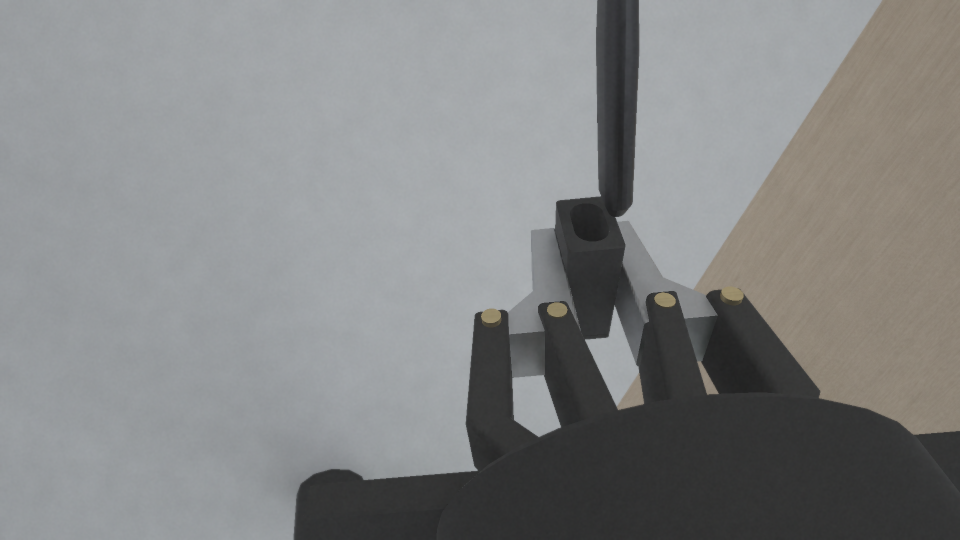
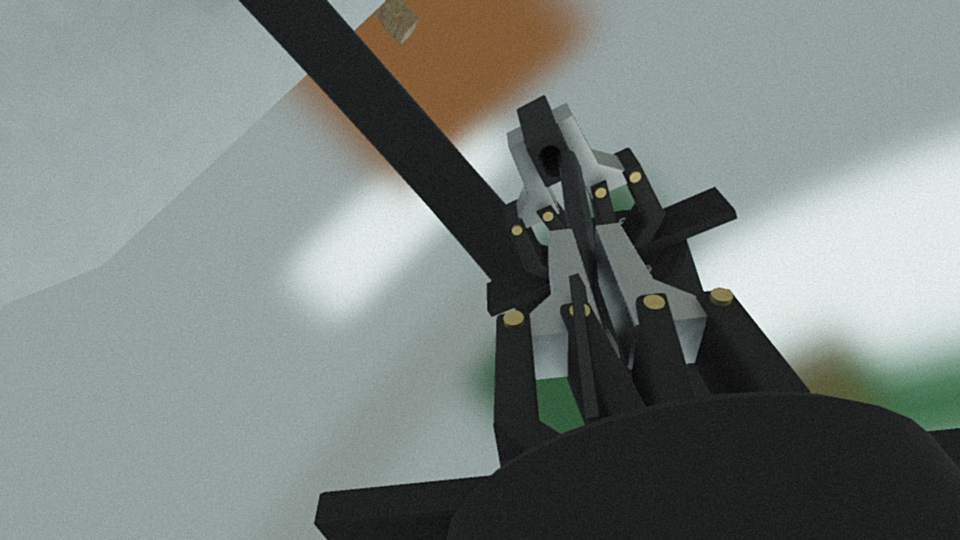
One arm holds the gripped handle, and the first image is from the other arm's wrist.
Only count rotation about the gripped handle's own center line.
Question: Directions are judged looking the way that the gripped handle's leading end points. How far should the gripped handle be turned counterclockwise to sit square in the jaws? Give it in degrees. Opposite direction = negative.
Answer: -21.9

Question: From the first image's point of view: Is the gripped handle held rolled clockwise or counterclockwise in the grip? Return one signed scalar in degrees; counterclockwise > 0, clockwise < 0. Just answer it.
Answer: 21.9

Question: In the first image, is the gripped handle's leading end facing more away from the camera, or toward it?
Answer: away

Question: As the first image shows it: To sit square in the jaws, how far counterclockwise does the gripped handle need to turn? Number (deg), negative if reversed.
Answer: -21.9

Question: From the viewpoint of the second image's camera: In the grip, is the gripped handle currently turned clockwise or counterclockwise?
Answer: counterclockwise
